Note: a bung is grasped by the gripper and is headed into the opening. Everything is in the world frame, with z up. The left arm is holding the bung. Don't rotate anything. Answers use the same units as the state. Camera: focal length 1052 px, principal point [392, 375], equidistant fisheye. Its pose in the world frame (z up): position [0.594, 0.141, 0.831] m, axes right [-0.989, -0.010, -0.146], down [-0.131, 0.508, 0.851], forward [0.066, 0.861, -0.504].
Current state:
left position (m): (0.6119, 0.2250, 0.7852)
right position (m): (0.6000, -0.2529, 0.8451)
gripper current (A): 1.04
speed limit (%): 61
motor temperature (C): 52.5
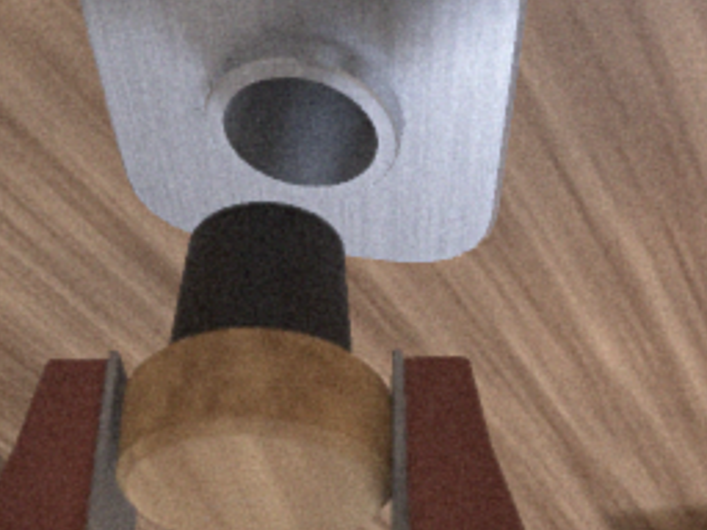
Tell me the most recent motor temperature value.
52.5 C

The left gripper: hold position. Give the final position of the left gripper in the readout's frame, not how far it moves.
(0.6119, 0.2250, 0.7852)
